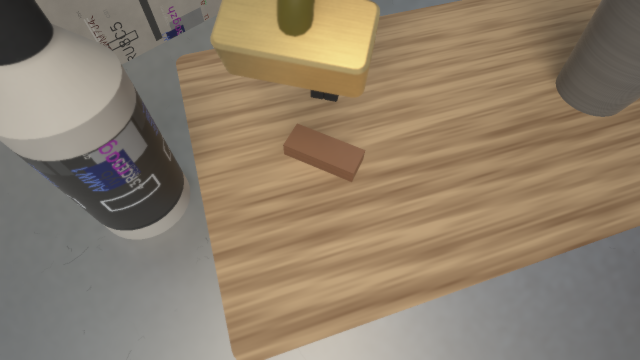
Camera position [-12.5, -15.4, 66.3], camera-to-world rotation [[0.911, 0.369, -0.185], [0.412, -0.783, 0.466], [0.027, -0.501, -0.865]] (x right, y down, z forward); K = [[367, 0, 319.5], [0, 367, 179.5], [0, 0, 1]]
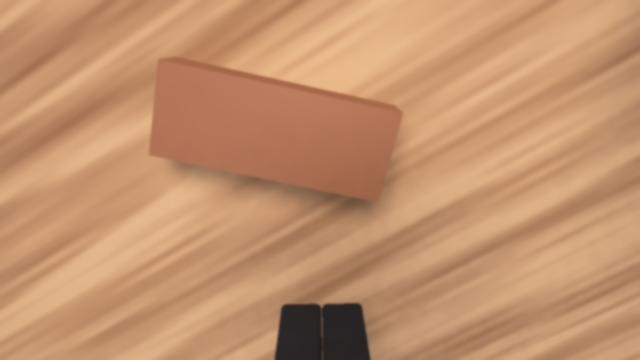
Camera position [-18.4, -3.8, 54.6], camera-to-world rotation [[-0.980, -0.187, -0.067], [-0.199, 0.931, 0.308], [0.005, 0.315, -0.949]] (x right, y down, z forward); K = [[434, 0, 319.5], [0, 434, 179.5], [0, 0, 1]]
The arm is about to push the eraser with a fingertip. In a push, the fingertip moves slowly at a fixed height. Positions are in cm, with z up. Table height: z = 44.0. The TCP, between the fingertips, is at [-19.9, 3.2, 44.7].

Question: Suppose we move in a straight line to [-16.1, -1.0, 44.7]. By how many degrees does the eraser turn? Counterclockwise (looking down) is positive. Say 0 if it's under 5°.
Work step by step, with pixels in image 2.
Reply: The push goes from [321, 315] to [199, 139].
In image 2, it goes mostly up.
The center of mass is at [276, 129].
The push's line passes left of the center of mass.
Pushing up, left of the center of mass, turns it clockwise.
Answer: -21

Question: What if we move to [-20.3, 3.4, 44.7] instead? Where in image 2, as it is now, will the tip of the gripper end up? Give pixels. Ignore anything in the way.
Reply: [336, 324]
